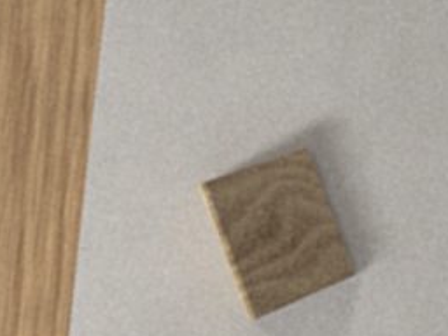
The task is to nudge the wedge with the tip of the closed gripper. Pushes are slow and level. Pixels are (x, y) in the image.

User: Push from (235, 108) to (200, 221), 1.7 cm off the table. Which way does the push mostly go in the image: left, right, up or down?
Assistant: down

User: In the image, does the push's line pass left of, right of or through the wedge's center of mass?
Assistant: Left of it

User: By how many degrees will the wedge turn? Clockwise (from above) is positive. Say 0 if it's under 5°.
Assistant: -34
